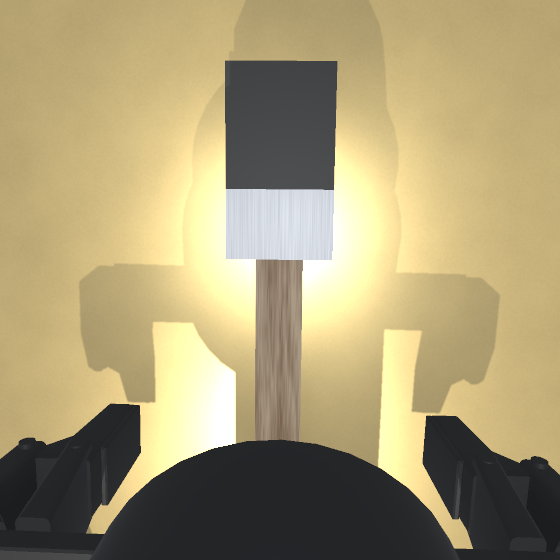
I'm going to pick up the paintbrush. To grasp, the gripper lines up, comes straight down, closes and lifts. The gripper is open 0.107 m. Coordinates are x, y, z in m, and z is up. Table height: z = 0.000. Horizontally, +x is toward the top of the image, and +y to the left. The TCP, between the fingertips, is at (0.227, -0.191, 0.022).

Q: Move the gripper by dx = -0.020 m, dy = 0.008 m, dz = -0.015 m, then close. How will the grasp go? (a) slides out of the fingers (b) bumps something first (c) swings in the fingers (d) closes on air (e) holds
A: e

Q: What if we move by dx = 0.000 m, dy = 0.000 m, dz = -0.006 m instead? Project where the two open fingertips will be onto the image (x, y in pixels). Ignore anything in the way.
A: (144, 421) and (418, 431)
